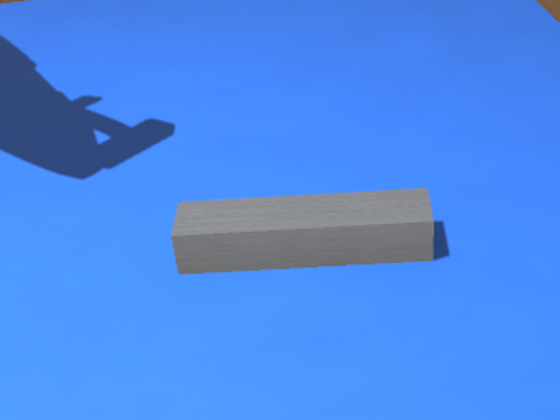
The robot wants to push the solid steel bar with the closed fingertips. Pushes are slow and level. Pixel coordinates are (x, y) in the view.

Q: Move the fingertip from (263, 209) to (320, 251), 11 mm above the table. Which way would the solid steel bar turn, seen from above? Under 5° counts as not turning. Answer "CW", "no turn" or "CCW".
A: CCW
